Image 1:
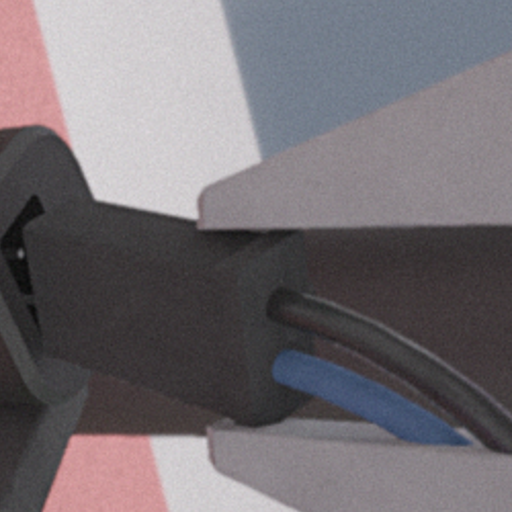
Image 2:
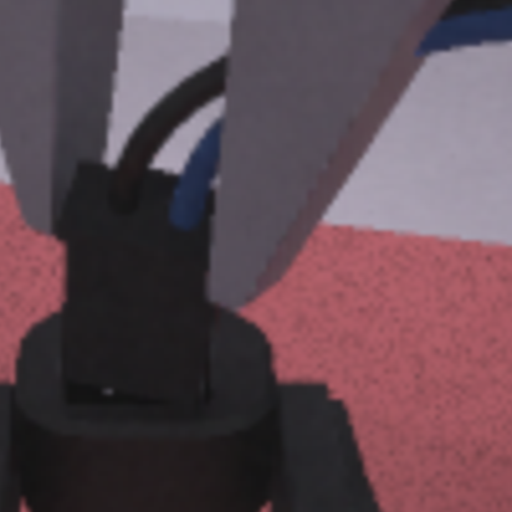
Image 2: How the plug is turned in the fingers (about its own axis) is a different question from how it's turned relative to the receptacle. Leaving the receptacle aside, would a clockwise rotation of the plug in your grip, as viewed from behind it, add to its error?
No
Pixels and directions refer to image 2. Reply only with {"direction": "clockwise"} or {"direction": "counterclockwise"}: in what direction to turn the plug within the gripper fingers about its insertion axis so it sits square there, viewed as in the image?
{"direction": "clockwise"}
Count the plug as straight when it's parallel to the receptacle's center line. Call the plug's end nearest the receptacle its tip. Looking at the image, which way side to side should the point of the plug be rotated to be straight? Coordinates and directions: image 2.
Right
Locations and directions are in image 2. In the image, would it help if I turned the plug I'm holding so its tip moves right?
Yes
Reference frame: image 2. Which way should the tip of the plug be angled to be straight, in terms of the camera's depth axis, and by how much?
Toward the camera, 16°
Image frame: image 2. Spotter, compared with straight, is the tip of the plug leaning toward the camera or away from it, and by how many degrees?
Away from the camera, 16°
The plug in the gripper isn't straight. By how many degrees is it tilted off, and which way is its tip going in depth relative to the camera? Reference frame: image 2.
16°, tip away from the camera
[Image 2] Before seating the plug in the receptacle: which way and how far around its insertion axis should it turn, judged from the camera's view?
counterclockwise 12°
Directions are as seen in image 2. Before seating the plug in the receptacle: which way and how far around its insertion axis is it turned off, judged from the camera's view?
clockwise 12°
